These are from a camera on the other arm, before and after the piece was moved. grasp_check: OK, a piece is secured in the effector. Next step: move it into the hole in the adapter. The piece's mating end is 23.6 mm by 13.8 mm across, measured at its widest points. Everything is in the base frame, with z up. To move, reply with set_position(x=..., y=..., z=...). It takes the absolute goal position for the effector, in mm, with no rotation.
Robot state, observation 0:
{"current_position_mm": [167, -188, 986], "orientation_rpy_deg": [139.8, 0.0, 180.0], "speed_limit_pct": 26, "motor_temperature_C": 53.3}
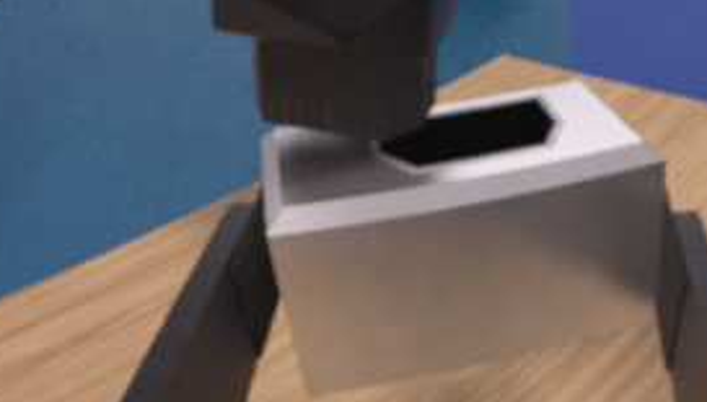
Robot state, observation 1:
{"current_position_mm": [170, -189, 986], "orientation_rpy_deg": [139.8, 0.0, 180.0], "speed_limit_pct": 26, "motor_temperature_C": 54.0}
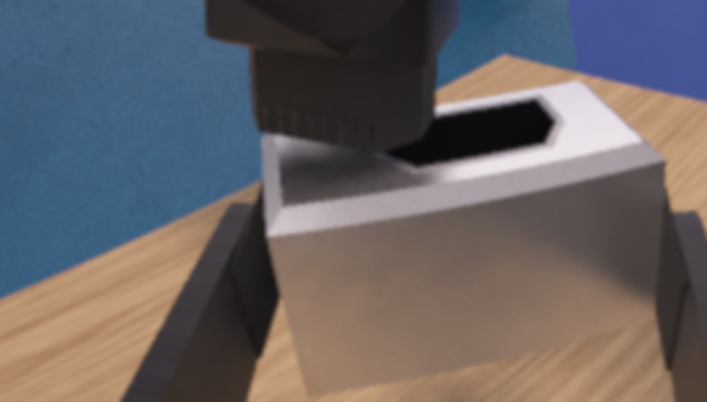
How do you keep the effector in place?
set_position(x=170, y=-189, z=986)
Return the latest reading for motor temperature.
54.0 C
